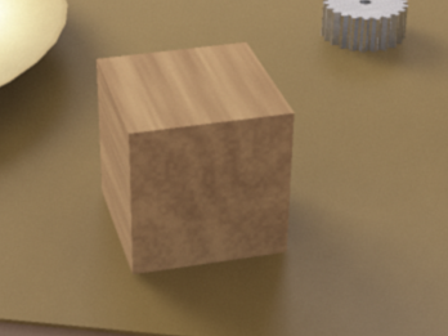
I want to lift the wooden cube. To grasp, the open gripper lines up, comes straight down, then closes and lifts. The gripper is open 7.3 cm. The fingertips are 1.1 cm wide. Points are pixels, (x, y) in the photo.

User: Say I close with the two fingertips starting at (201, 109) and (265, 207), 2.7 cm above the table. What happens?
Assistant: It's held firmly, and lifts cleanly.
